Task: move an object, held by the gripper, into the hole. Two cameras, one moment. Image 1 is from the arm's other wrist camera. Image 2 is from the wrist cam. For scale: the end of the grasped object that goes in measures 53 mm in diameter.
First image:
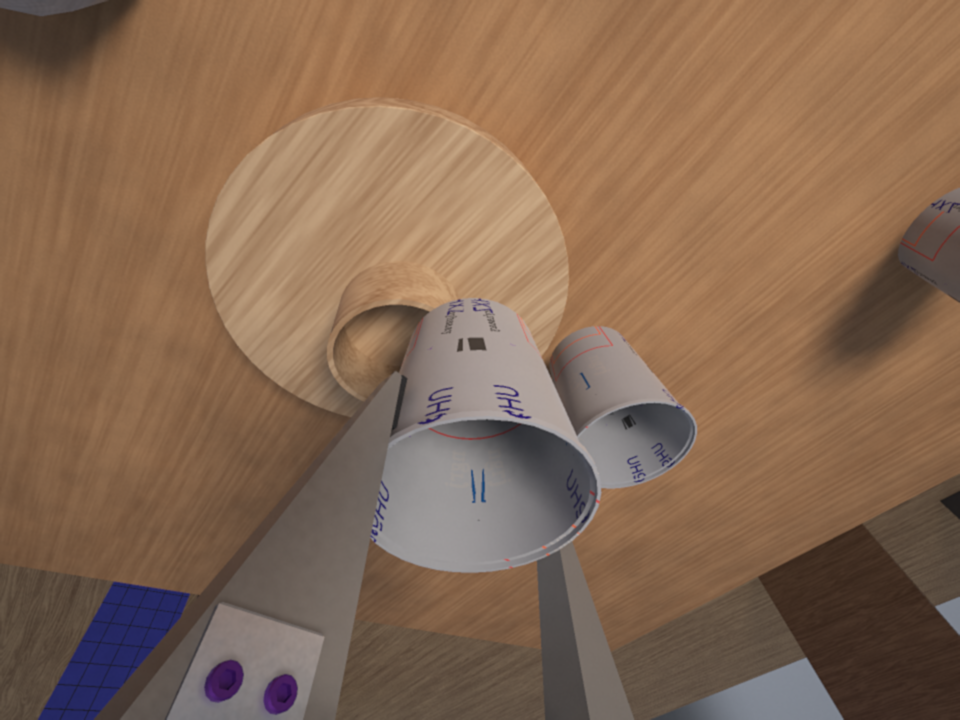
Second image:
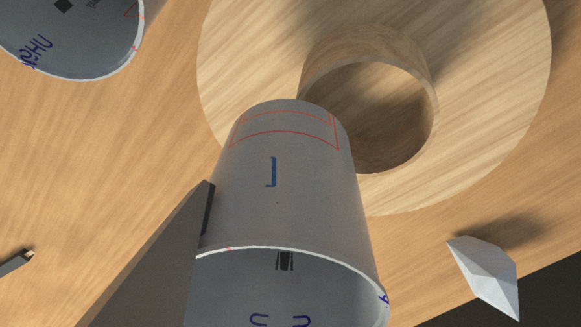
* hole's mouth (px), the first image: (399, 359)
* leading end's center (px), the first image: (471, 353)
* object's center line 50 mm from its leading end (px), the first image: (475, 438)
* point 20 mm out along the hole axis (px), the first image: (397, 389)
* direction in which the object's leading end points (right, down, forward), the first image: [-0.06, -0.57, 0.82]
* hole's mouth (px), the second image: (364, 123)
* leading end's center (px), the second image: (288, 149)
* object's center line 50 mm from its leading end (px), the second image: (279, 242)
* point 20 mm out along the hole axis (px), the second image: (365, 151)
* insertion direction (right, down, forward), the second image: [0.12, -0.63, 0.77]
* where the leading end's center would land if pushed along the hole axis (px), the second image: (291, 135)
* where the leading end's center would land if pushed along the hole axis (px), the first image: (469, 338)
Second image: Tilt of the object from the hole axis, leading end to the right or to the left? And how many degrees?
left, 3.5°
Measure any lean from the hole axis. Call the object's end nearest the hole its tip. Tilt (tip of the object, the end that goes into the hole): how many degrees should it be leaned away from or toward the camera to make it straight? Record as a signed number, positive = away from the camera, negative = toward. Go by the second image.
3.1°
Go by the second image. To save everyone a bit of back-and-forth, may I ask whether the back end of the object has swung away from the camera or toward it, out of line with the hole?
Away
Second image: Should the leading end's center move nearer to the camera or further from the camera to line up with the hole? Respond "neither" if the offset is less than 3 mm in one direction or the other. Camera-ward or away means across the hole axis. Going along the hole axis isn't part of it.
nearer
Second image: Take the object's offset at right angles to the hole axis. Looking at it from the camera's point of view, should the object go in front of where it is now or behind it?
front
